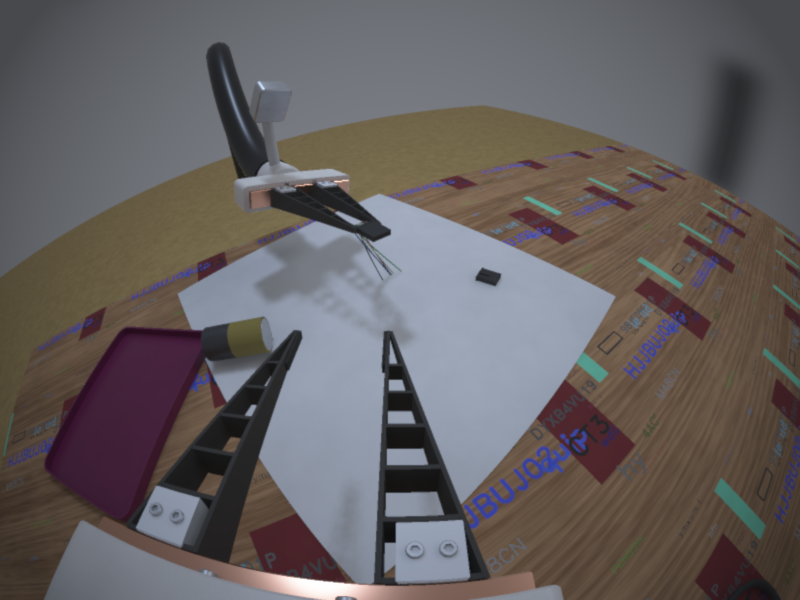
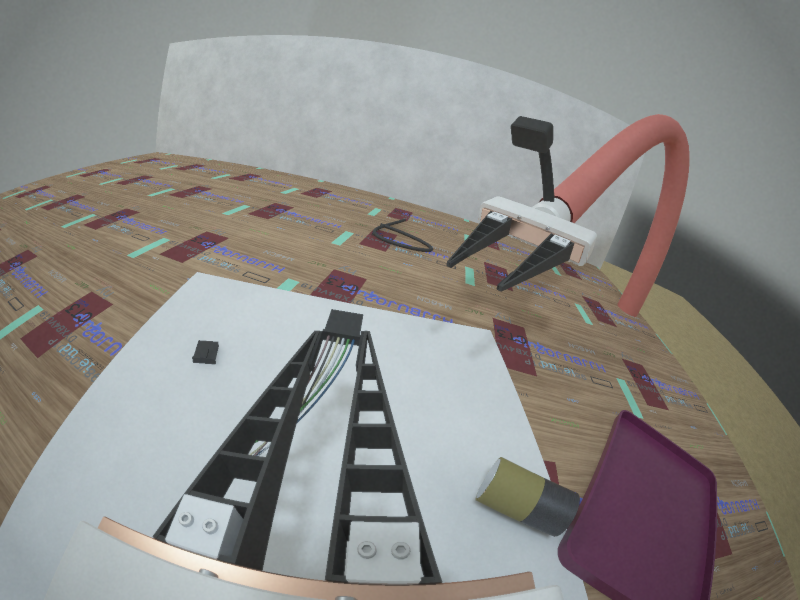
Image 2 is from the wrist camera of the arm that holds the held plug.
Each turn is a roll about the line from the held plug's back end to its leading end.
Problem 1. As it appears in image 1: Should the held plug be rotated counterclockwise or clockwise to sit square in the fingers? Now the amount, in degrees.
Clockwise, 11°

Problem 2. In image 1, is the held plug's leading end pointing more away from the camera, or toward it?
Toward

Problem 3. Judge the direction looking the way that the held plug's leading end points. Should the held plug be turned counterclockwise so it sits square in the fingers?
Yes
